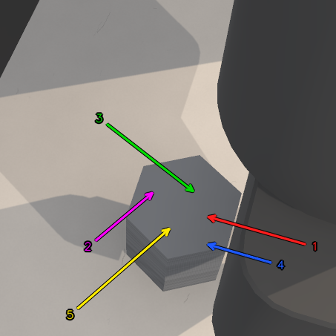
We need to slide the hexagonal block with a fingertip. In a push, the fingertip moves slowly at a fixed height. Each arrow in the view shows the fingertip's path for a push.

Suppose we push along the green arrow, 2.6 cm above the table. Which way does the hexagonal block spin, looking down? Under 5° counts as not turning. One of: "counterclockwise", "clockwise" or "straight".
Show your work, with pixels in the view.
The push goes from (107, 124) to (192, 190).
In the view, it goes mostly right.
The center of mass is at (180, 225). Projected to the push's height, it's at (181, 219).
The push's line passes above the center of mass.
Pushing right, above the center of mass, turns it clockwise.
Answer: clockwise
